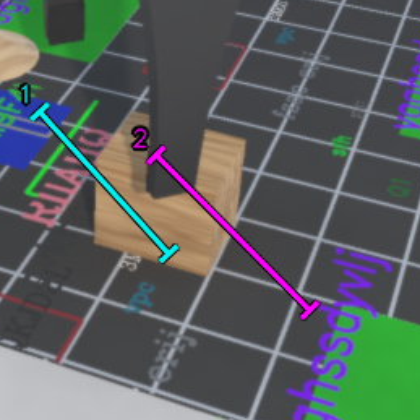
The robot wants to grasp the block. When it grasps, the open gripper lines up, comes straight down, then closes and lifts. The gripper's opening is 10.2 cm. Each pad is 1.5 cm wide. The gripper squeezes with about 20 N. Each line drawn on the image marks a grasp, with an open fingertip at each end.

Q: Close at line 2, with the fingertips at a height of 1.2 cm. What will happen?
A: It slips out as the fingers close.
